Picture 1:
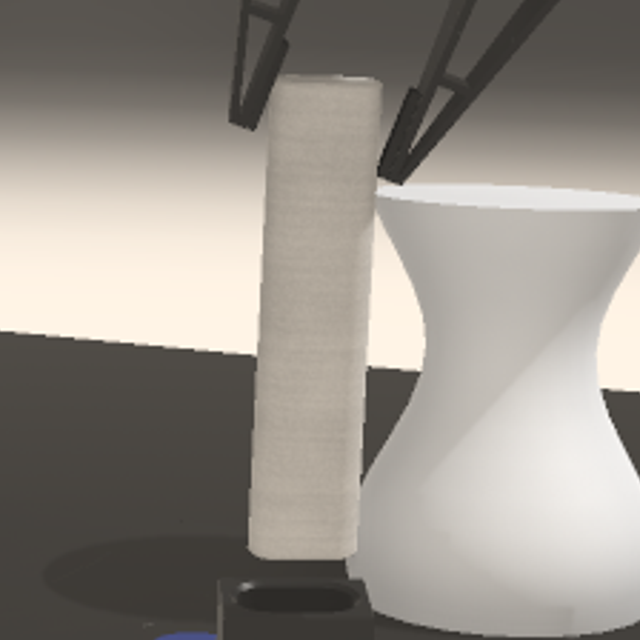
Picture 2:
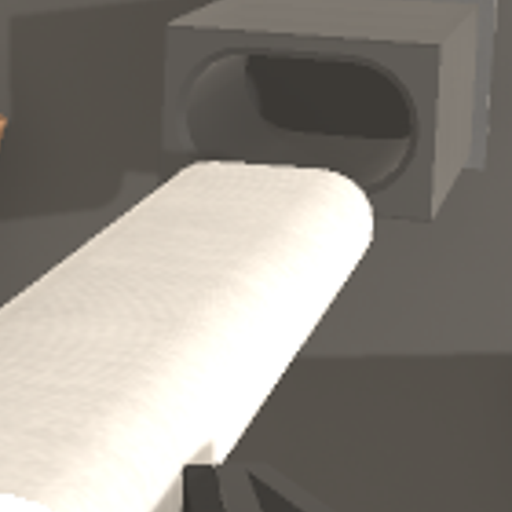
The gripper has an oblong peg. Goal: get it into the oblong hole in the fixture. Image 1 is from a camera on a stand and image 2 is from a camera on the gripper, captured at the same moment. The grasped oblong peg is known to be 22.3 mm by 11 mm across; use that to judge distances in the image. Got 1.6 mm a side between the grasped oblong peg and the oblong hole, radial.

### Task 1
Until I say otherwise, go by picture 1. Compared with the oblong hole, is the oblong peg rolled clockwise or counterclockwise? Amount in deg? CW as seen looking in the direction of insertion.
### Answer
counterclockwise, 1.4 deg

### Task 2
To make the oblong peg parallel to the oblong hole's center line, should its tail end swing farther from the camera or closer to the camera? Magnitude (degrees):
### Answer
0.0 deg

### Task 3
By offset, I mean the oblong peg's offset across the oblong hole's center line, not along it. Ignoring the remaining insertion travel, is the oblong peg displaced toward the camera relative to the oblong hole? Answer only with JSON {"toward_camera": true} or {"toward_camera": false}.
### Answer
{"toward_camera": true}
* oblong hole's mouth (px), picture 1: [295, 596]
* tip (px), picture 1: [302, 551]
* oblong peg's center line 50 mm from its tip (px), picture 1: [314, 312]
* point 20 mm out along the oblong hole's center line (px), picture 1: [300, 504]
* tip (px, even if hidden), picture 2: [267, 215]
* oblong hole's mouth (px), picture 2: [294, 122]
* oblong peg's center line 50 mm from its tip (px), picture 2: [139, 347]
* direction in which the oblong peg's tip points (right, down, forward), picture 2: [0.32, -0.10, 0.94]
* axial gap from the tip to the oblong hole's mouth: 13.0 mm
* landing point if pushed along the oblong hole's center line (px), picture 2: [291, 191]
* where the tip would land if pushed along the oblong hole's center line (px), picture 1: [299, 611]

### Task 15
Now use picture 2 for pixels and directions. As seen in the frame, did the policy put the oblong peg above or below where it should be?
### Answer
Below
